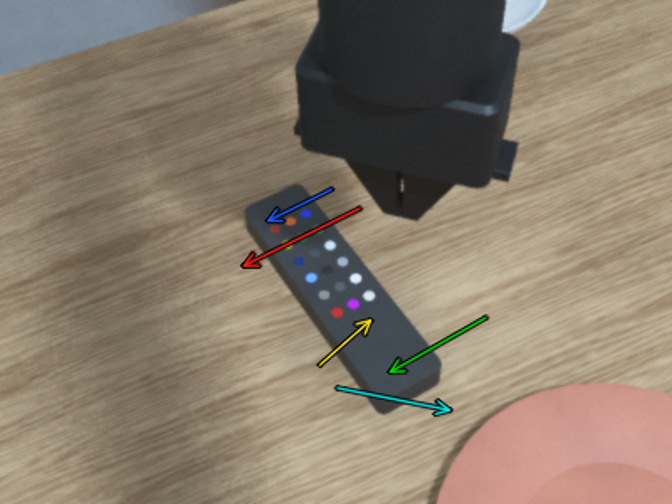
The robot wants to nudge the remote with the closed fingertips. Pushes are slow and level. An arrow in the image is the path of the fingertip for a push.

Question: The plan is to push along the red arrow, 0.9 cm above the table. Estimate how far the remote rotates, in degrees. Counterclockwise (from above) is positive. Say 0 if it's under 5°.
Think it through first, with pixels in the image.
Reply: The push goes from (359, 208) to (244, 265).
In the image, it goes mostly left.
The center of mass is at (337, 290).
The push's line passes above the center of mass.
Pushing left, above the center of mass, turns it counterclockwise.
Answer: 38
